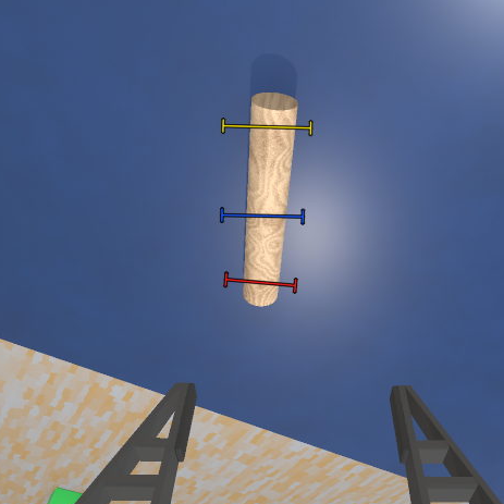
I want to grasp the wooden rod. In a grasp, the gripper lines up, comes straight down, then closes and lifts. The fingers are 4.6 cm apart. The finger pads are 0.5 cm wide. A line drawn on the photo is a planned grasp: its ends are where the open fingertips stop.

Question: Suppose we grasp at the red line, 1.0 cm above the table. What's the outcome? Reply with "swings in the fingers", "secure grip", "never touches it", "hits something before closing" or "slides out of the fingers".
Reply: secure grip
